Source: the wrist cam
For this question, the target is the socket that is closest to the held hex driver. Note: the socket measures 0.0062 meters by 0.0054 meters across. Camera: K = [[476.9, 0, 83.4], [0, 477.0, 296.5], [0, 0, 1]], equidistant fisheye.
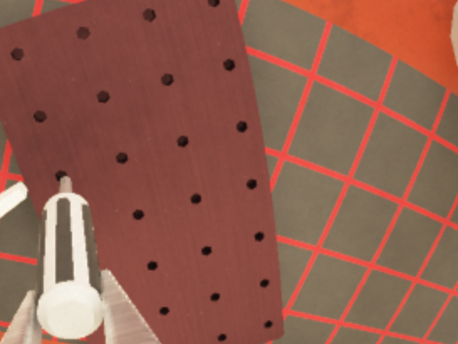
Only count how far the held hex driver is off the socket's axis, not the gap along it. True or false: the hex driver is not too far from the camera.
False
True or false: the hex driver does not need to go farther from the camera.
True
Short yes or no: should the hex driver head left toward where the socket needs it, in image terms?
Yes
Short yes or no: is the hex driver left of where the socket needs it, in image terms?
No
